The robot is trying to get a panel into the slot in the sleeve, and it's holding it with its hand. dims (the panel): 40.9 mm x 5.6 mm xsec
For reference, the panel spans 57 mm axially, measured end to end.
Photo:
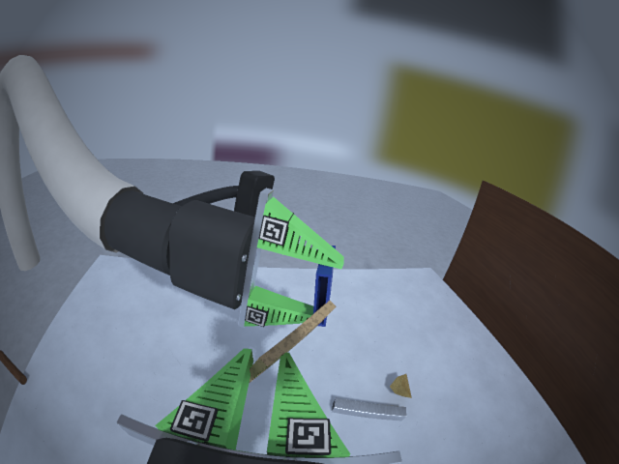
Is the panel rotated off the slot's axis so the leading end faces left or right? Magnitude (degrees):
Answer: 28° right
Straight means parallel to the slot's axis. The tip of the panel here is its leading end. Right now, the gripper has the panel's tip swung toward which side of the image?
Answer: Right
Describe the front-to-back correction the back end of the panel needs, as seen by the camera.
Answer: Leaning toward the camera
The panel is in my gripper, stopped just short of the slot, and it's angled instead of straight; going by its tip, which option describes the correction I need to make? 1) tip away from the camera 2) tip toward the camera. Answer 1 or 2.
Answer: 1
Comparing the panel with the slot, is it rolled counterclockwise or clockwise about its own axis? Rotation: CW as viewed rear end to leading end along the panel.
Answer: Clockwise
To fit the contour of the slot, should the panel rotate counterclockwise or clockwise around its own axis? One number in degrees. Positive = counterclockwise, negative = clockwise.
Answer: 28
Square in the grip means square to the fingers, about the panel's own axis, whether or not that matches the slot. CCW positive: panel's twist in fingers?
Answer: -27°
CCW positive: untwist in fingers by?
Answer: +27°
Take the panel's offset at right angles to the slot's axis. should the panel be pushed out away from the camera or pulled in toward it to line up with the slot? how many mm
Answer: pulled in toward the camera, 4 mm
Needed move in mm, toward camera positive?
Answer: 4 mm
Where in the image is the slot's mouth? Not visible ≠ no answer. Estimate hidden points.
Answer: (321,302)
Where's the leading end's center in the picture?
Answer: (318,318)
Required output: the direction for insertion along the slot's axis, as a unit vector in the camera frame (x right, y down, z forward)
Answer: [0.17, -0.35, 0.92]
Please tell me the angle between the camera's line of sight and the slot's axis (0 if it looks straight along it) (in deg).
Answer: 38
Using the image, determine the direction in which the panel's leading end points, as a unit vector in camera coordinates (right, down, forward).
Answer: [0.62, -0.28, 0.73]
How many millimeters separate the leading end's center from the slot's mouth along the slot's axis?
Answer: 13 mm
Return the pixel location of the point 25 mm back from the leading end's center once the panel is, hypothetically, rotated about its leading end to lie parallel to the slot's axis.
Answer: (313,346)
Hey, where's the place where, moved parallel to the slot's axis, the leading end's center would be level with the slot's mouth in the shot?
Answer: (321,306)
